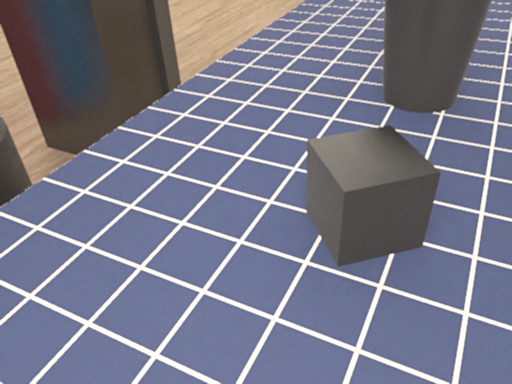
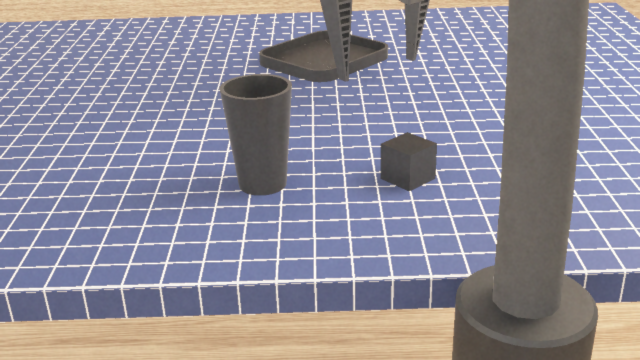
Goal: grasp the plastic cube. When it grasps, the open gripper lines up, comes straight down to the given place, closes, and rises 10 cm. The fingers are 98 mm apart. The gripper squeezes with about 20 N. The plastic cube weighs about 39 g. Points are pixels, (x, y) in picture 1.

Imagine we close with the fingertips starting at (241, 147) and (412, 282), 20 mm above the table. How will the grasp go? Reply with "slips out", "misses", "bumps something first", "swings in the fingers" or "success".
slips out
